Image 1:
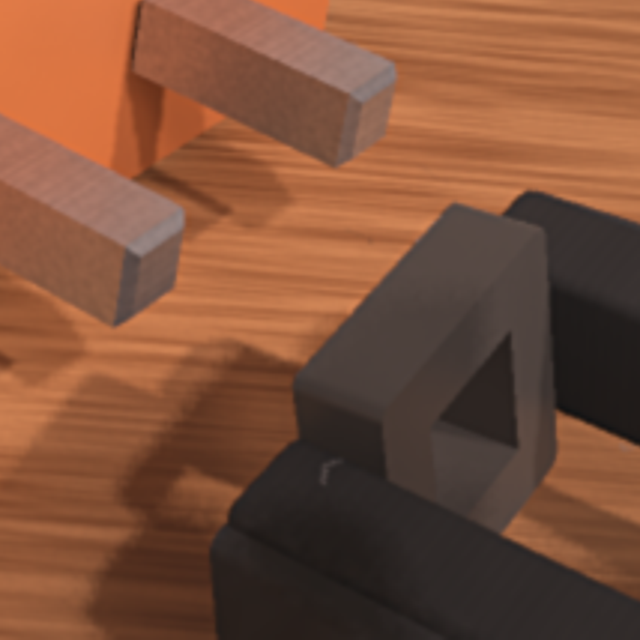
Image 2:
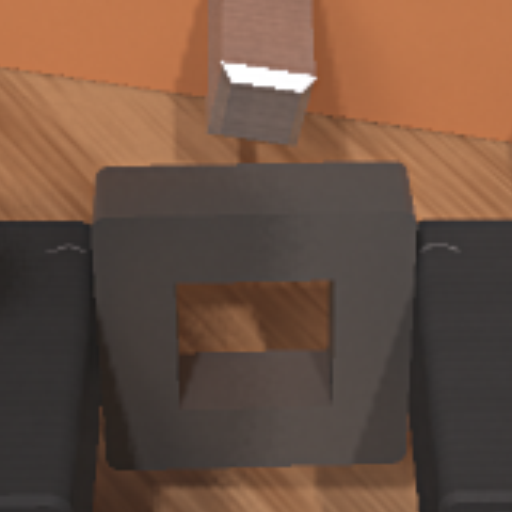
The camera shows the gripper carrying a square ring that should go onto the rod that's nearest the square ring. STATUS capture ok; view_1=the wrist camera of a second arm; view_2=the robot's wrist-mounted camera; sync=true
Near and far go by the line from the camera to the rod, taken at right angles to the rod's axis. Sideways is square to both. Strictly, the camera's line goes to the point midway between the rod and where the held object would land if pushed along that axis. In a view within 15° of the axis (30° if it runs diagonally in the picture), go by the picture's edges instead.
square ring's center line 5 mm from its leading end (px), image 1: (448, 428)
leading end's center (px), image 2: (253, 290)
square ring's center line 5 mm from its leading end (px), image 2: (254, 329)

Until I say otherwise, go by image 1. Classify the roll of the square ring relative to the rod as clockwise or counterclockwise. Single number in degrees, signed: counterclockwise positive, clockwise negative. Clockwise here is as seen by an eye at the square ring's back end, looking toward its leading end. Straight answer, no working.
+11

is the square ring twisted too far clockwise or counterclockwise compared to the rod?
counterclockwise

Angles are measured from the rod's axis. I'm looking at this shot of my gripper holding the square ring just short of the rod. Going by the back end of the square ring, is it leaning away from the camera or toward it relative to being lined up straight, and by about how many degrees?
Toward the camera, 7°

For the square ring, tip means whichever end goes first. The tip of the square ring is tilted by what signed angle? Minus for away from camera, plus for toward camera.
-7°
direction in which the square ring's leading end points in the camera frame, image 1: [-0.75, -0.20, 0.63]

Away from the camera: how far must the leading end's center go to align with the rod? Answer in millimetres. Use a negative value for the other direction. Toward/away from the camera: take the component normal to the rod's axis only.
+0.5

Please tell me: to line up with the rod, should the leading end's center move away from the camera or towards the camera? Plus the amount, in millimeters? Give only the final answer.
0.5 mm away
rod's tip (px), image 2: (260, 113)
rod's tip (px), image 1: (158, 272)
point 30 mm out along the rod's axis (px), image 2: (264, 374)

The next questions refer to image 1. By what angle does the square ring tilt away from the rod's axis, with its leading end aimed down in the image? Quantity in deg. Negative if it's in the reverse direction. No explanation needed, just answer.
+7

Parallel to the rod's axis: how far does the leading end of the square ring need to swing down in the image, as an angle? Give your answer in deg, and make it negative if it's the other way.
-7
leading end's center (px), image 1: (387, 405)
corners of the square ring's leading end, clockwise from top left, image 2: (94, 164), (408, 158), (397, 405), (109, 412)
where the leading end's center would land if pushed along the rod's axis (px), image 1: (152, 278)
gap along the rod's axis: 21.3 mm
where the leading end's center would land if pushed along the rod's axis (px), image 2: (250, 113)

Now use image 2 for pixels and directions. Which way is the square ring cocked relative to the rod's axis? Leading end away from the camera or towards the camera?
away

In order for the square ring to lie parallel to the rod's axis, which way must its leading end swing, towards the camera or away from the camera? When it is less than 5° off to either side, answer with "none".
towards
